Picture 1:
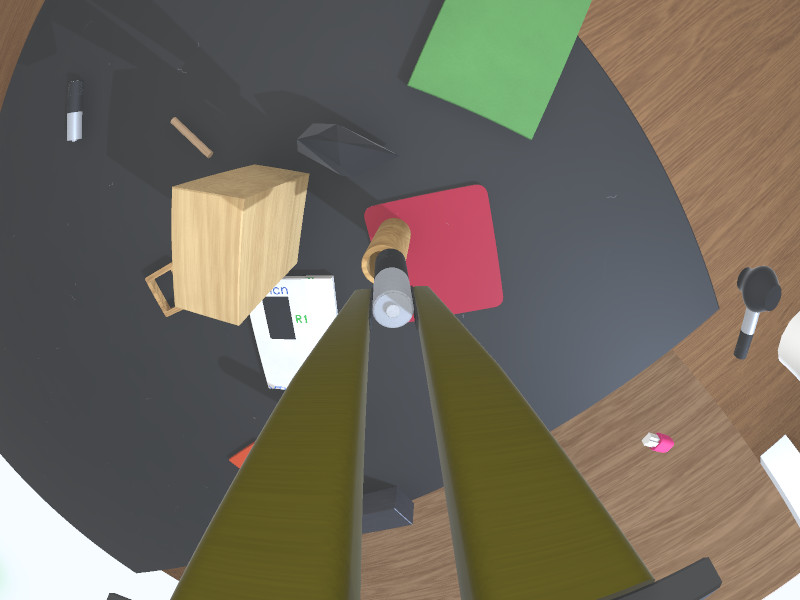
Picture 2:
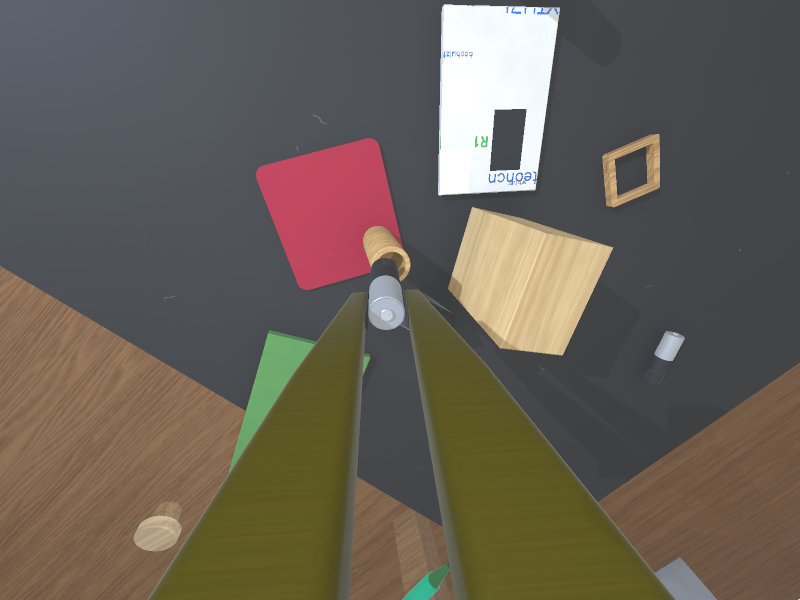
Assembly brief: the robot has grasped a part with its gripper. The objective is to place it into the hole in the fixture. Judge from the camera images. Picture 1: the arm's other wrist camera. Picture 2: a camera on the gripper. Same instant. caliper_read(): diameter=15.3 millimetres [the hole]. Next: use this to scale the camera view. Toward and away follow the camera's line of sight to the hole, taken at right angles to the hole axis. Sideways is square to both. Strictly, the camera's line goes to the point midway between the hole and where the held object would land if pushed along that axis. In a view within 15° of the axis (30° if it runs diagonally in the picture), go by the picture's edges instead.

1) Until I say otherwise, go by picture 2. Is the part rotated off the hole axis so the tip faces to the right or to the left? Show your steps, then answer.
Tip at [384, 270]
50 mm back along its center line: [386, 314]
If it were straight, that would be at [402, 311]
The difference has a component of 15.5 px to the left
At about 2.61 px/mm, that's 15.5 / 2.61 = 5.9 mm
Its tail end leans asin(5.9 / 50) = 7° that way, so its tip points to the right
Final answer: Right
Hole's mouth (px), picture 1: [382, 266]
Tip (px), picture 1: [390, 262]
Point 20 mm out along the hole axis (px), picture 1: [376, 282]
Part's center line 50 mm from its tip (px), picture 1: [393, 310]
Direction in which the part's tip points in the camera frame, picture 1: [-0.04, -0.42, 0.91]
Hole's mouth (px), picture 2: [391, 266]
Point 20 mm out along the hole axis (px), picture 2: [398, 278]
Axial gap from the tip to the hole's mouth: 0.9 mm
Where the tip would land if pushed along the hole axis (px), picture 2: [383, 270]
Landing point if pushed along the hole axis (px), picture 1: [390, 262]
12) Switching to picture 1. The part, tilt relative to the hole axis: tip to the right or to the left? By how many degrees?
Left, 6°
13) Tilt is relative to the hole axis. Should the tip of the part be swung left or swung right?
It should be swung right.
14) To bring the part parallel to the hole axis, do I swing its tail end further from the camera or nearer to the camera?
Further
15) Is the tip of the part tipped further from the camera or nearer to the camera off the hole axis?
Further
